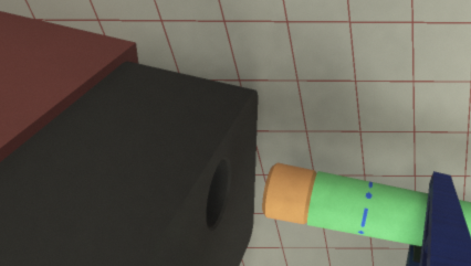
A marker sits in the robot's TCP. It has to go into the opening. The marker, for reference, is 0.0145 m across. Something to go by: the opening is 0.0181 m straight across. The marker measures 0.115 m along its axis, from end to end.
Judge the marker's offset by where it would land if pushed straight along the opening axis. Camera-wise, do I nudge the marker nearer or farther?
farther
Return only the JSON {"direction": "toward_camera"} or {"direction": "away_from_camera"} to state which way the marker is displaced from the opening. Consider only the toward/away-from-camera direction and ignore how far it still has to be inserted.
{"direction": "toward_camera"}
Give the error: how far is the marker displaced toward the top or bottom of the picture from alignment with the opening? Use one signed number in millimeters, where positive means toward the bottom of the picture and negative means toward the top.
-3.6 mm
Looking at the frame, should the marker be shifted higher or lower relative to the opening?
Lower
